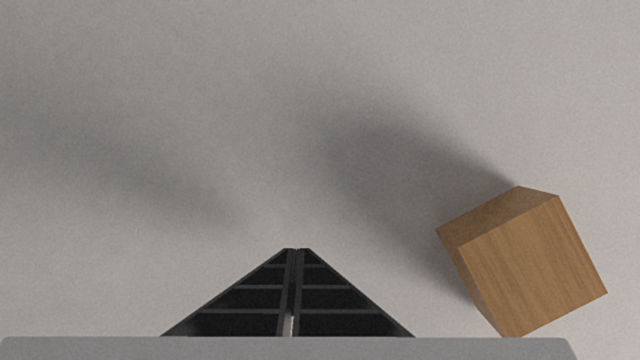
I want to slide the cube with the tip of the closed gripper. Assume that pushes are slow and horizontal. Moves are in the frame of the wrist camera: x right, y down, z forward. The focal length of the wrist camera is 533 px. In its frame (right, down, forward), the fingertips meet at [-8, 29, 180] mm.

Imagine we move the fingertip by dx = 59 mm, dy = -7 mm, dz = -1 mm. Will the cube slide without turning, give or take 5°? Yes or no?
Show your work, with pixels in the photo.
The push goes from [297, 264] to [473, 243].
In the photo, it goes mostly right.
The center of mass is at [513, 258].
The push's line passes above the center of mass.
Pushing right, above the center of mass, turns it clockwise.
Answer: No
